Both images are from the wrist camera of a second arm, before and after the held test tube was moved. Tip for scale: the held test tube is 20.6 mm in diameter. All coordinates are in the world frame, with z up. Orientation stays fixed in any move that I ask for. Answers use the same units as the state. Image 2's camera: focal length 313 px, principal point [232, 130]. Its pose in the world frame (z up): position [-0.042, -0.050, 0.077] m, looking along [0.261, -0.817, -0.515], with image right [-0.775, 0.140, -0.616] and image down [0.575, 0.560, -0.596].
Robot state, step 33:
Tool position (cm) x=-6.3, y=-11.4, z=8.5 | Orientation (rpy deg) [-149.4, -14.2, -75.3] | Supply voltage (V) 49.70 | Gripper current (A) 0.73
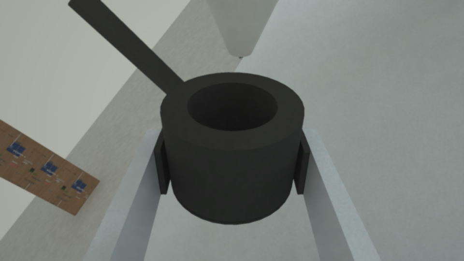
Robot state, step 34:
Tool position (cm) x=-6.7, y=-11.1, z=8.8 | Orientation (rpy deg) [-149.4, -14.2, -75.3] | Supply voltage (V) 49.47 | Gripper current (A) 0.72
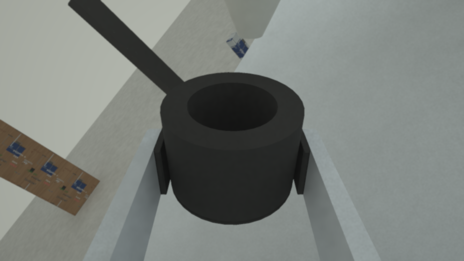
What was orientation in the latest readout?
[-149.4, -14.2, -75.3]
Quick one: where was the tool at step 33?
x=-6.3, y=-11.4, z=8.5
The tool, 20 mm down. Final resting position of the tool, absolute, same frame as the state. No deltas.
x=-6.7, y=-11.1, z=6.8
